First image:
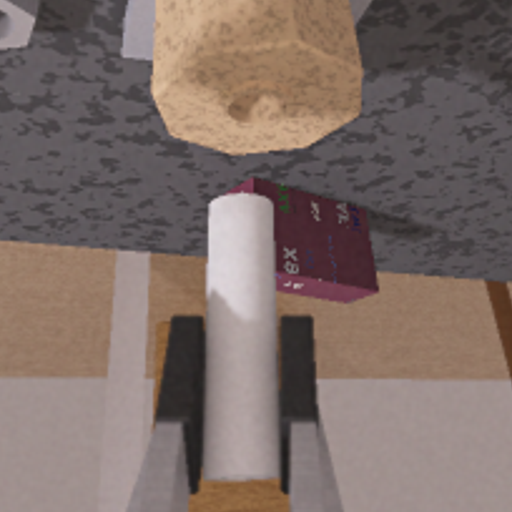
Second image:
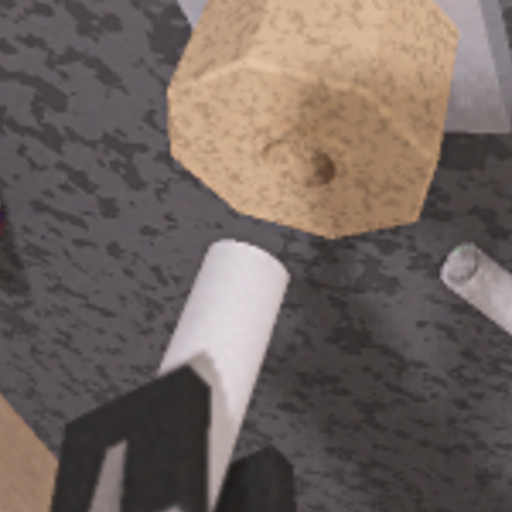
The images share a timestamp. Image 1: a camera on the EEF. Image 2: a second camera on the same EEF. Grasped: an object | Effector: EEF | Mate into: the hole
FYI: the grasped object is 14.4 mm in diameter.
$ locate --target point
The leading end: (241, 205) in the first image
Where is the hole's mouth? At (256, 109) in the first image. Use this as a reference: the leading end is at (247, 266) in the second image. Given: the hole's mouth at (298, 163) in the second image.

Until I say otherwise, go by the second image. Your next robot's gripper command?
Tilt the object's back end 3° right, pivoting on its leading end. Shift the object 3.3 mm right and 3.7 mm farther from the camera. Then slide it straight in.
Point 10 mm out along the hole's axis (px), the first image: (259, 145)
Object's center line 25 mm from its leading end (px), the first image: (241, 325)
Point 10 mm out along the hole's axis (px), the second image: (285, 207)
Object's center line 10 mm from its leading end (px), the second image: (227, 320)
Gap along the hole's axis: 25.1 mm
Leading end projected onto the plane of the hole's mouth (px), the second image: (284, 147)
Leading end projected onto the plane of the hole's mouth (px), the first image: (236, 109)
